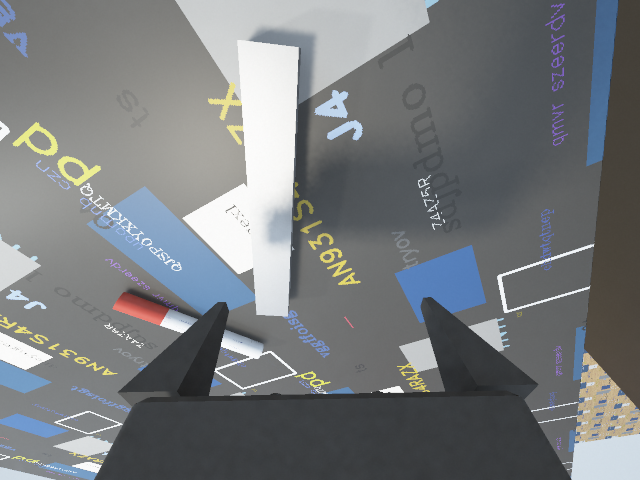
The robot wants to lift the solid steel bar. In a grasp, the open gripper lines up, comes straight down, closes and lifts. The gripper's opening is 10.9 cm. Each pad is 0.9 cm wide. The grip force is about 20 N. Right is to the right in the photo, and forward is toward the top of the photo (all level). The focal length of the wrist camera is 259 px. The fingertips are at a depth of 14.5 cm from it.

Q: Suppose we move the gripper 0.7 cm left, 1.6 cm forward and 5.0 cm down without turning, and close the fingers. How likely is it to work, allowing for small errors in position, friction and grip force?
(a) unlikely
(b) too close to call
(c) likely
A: b

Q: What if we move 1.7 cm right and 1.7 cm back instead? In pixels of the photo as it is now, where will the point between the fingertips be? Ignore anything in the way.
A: [352, 322]

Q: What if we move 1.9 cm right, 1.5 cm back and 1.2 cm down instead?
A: [353, 304]

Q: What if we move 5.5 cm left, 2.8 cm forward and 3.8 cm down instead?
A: [234, 226]

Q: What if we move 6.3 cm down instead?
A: [322, 238]

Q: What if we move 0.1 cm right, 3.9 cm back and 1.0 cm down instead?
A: [324, 330]

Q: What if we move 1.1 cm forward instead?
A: [324, 289]

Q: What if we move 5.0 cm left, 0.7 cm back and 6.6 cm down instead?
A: [258, 243]

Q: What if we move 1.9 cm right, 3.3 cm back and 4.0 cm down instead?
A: [347, 291]
